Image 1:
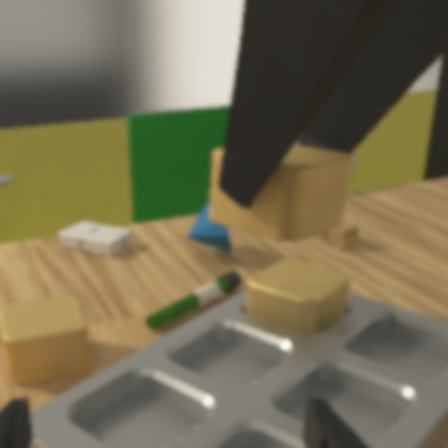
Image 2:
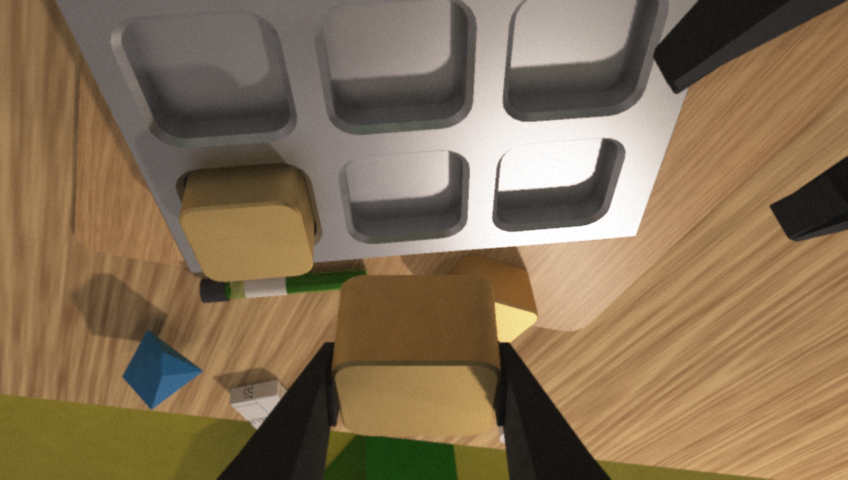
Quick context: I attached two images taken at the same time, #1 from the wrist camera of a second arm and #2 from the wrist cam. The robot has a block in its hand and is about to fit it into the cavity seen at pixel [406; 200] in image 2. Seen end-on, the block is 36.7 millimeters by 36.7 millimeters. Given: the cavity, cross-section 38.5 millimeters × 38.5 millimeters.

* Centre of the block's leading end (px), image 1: [275, 222]
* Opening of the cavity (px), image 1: [229, 350]
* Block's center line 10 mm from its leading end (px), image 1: [278, 193]
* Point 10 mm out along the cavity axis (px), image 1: [229, 329]
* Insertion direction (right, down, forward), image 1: [0.03, 0.90, 0.44]
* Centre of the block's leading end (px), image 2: [417, 316]
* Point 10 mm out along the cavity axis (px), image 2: [408, 222]
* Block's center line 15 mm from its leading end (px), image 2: [416, 369]
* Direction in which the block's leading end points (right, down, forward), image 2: [0.00, -0.76, 0.65]
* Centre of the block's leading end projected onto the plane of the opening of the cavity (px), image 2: [401, 159]
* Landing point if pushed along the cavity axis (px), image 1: [268, 365]
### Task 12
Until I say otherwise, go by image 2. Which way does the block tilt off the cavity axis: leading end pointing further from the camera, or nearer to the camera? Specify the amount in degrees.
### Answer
Further, 1°
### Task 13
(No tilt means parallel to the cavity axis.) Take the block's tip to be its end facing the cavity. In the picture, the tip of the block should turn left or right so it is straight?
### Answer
left
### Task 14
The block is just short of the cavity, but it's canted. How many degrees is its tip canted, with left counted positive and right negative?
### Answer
-5°
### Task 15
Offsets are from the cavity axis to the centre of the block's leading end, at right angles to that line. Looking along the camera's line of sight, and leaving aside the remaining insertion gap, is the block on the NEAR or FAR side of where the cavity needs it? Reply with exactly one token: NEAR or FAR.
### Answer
NEAR
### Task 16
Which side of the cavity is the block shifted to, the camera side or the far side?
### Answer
The camera side, 19 mm.
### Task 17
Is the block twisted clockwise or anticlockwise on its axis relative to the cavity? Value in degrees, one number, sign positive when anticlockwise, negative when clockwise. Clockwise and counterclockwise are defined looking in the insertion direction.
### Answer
-1
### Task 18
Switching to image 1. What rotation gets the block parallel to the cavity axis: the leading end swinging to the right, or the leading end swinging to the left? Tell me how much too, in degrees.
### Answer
Right, 3°
